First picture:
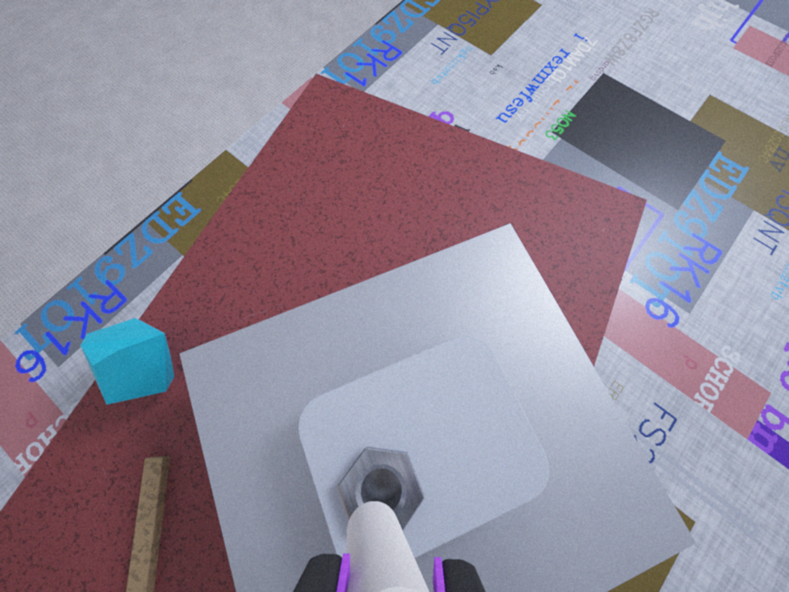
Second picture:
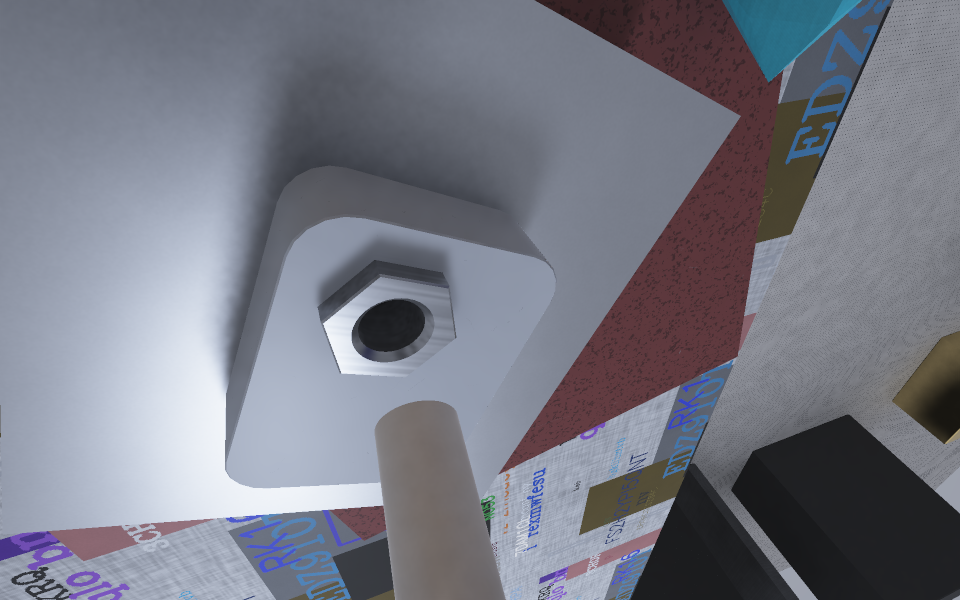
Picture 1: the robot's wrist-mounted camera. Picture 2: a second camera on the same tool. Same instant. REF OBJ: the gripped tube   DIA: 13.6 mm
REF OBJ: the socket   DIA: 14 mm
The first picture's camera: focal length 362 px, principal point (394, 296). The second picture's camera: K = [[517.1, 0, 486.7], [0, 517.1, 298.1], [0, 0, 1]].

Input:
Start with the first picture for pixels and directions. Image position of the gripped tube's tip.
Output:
(373, 530)

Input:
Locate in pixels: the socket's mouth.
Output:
(381, 491)

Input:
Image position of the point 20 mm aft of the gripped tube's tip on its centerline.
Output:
(379, 560)

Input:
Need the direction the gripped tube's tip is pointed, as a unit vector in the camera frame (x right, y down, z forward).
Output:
[-0.12, 0.30, 0.95]

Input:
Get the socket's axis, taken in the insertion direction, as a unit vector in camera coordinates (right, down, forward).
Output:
[0.01, 0.30, 0.95]

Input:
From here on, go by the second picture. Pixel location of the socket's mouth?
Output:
(393, 331)

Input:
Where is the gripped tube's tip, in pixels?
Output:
(417, 425)

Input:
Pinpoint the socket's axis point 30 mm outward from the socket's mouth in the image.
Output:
(434, 450)

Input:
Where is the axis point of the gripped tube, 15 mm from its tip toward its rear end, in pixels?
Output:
(434, 515)

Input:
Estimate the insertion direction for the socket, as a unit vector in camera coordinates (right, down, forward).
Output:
[-0.35, -0.60, 0.72]

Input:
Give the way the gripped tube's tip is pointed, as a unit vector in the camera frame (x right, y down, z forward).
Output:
[-0.26, -0.68, 0.69]

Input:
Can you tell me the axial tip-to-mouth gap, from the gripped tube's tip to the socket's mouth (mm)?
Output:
26.9

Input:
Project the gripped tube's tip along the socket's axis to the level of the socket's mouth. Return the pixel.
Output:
(382, 320)

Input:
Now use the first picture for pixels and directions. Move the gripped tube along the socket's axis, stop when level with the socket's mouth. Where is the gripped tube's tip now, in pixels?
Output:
(378, 505)

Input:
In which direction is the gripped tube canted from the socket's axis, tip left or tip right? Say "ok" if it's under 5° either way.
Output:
Left

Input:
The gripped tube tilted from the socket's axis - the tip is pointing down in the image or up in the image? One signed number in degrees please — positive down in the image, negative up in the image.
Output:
-0.3

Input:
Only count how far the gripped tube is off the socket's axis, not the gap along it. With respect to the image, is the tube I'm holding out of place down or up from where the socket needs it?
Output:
down

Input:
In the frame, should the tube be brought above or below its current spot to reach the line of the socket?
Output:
Above

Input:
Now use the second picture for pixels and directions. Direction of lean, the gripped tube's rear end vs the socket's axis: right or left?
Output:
Left

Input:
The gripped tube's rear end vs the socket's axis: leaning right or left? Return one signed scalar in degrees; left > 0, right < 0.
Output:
6.1
